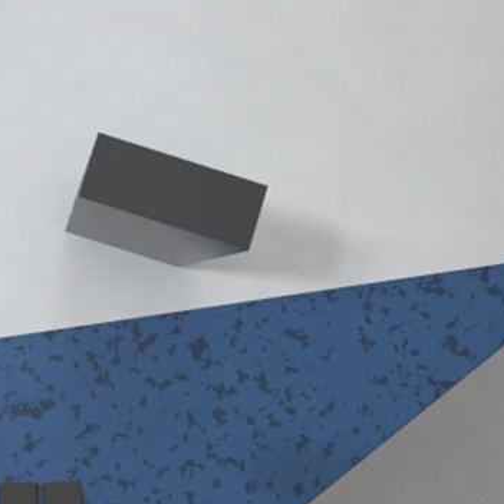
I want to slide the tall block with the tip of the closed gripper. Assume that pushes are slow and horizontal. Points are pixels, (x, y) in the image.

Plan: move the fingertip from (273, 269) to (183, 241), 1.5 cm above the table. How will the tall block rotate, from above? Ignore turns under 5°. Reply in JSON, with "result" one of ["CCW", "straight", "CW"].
{"result": "straight"}
